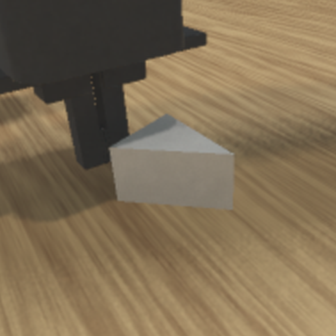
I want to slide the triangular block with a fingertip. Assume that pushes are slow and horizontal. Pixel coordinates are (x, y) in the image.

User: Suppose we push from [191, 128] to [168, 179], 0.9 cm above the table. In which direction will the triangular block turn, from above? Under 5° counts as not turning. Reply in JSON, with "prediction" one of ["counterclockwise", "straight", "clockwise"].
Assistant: {"prediction": "counterclockwise"}
